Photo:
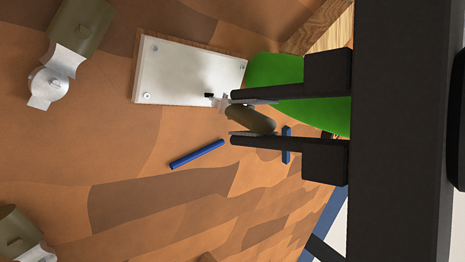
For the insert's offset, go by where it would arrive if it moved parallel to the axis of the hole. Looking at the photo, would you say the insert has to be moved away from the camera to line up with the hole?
No
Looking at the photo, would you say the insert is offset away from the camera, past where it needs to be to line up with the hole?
Yes
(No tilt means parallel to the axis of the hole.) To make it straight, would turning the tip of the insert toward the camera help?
Yes
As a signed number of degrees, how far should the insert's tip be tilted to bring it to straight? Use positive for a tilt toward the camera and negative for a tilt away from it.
+7°
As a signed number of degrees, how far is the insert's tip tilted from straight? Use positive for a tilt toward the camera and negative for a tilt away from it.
-7°
